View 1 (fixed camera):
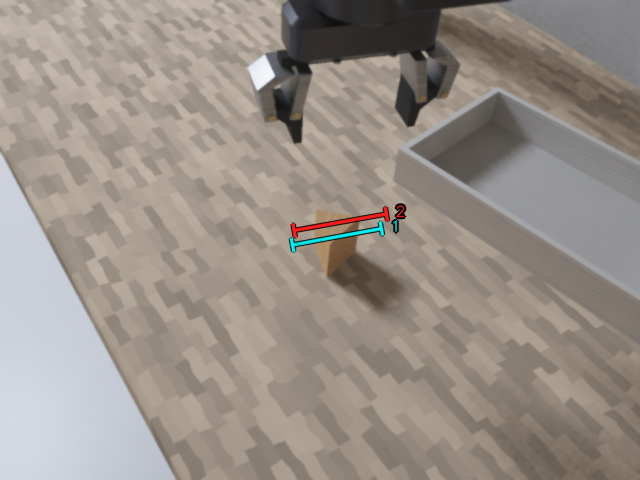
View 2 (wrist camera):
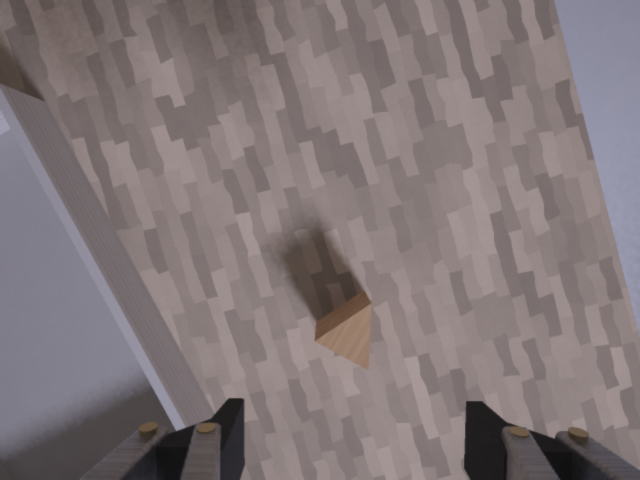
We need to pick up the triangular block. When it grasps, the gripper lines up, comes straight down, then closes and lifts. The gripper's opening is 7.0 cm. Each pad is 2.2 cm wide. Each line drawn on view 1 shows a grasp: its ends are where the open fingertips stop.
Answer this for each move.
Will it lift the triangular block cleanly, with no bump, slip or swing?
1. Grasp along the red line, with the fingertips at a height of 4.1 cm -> No
